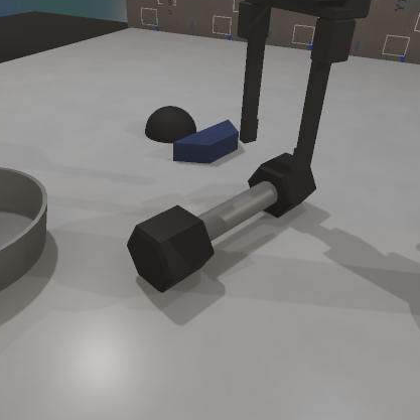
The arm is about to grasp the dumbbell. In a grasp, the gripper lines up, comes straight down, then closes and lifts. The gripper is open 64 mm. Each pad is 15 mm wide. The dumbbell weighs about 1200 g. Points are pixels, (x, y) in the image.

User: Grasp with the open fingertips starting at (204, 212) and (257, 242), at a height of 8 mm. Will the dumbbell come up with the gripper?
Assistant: Yes
